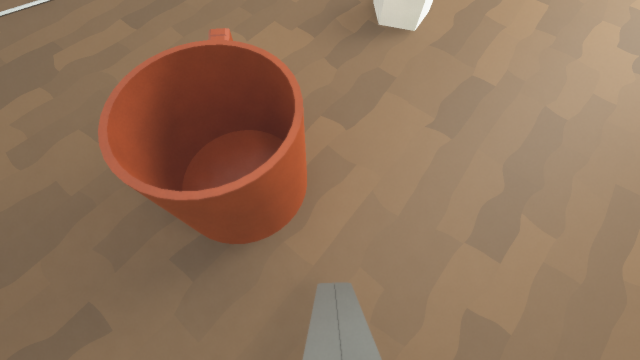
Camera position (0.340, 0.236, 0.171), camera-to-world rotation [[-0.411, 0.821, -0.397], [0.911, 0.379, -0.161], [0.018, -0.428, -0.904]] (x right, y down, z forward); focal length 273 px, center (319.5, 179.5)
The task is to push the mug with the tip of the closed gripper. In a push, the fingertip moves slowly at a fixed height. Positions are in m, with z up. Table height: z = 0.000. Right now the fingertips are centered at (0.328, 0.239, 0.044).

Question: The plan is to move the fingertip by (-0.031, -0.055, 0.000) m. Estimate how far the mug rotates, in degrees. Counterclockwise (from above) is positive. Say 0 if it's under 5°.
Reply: 0
